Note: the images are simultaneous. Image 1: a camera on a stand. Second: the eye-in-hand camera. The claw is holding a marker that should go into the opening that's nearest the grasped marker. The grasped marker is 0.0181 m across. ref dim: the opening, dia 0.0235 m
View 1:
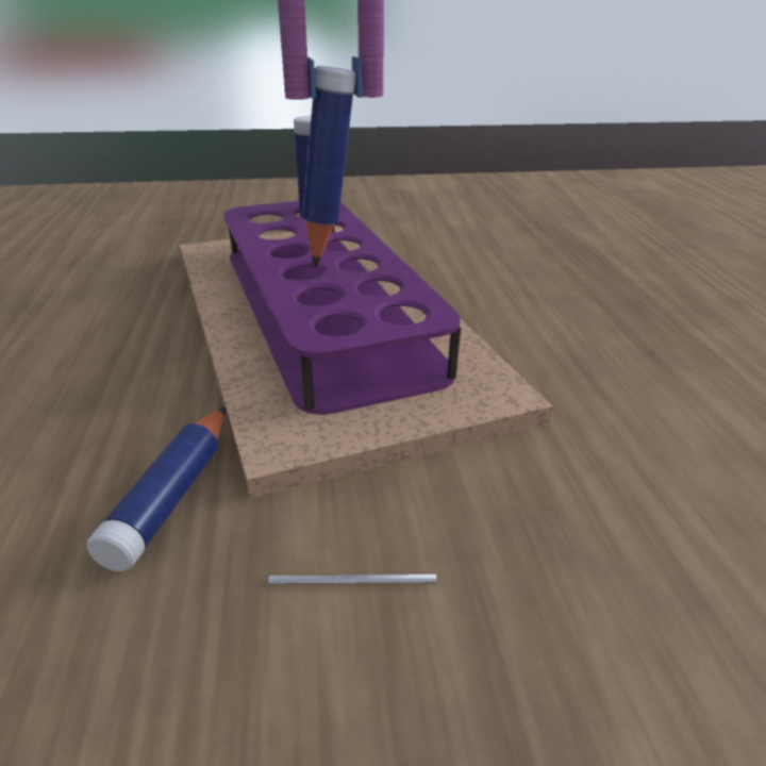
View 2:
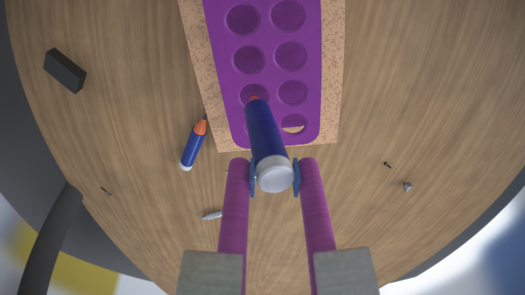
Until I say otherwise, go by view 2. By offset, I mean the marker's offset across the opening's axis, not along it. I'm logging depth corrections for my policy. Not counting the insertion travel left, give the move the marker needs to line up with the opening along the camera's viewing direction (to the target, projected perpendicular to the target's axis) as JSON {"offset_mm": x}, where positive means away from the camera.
{"offset_mm": 7.4}

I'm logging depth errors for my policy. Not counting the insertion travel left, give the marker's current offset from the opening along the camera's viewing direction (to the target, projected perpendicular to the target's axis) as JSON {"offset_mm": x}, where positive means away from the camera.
{"offset_mm": -7.4}

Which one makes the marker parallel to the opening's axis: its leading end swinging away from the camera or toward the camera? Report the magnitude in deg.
2.5 deg toward

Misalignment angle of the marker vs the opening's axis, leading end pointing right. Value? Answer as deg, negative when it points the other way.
-8.7

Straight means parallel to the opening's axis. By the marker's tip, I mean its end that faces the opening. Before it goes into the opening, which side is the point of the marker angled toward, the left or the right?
It's angled toward the left.
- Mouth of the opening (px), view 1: (319, 294)
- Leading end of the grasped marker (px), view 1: (315, 266)
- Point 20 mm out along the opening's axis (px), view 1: (317, 257)
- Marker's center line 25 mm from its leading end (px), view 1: (320, 218)
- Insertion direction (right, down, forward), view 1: [-0.01, 0.83, 0.55]
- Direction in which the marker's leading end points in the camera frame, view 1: [-0.15, 0.86, 0.49]
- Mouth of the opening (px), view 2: (253, 96)
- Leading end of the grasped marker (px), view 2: (252, 95)
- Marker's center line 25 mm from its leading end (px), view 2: (257, 110)
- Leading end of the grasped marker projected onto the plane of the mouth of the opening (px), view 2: (253, 89)
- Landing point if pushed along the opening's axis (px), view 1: (316, 288)
